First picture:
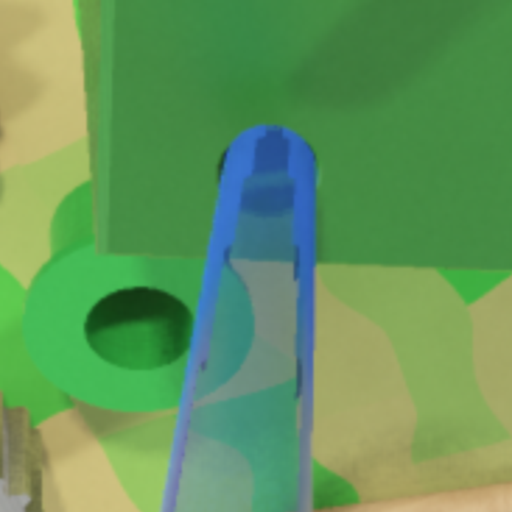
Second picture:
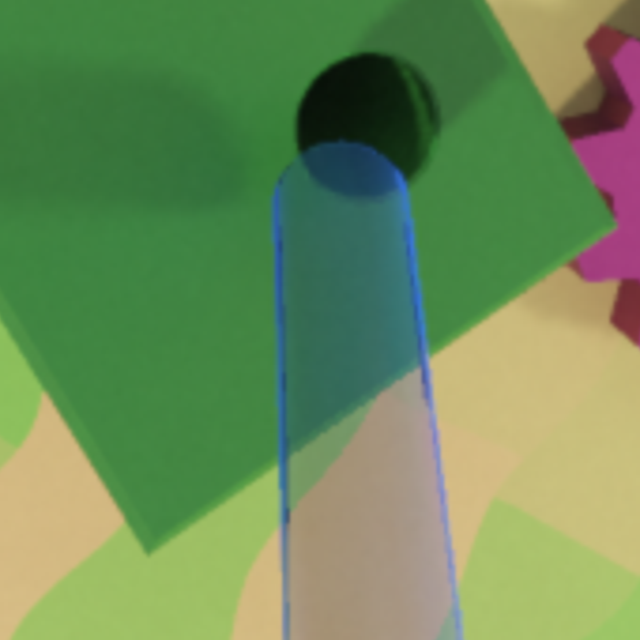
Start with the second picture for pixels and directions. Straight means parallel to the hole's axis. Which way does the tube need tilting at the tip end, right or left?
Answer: Left

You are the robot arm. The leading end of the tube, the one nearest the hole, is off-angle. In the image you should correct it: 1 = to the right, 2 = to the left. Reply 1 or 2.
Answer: 2

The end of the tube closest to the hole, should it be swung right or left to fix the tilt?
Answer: It should be swung left.

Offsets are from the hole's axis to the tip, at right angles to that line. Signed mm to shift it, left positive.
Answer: -3 mm

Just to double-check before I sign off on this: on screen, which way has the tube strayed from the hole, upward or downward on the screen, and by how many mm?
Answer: Downward, 3 mm

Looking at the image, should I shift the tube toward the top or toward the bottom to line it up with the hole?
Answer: Shift it toward the top of the image.

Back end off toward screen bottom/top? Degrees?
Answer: Toward screen bottom, 18°

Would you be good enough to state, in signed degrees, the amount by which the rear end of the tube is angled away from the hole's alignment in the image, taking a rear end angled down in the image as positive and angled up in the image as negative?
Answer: +18°

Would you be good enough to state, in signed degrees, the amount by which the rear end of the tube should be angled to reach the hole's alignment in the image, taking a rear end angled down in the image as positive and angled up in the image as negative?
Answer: -18°
